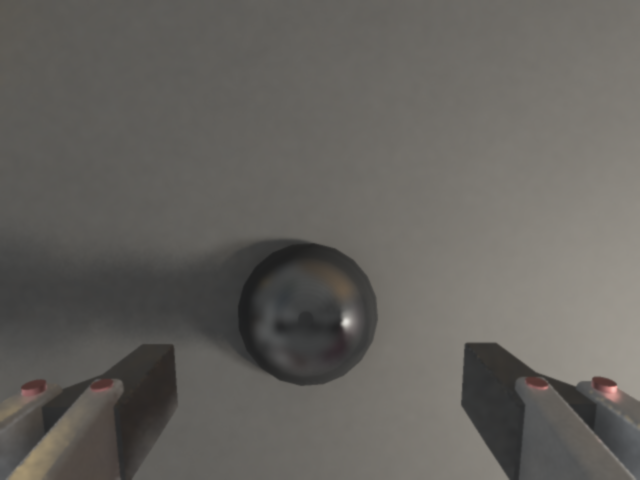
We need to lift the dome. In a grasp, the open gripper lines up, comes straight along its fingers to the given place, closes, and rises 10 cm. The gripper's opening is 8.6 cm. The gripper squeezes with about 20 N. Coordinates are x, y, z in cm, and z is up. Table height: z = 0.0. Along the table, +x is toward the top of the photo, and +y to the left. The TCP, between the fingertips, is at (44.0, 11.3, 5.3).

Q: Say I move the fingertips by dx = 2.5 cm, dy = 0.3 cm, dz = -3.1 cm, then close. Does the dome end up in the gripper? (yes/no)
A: no

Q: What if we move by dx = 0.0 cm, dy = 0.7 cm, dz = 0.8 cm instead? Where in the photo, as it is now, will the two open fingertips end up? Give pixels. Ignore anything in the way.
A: (139, 383) and (447, 382)

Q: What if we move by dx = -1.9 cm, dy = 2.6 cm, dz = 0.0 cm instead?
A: (84, 443) and (376, 441)
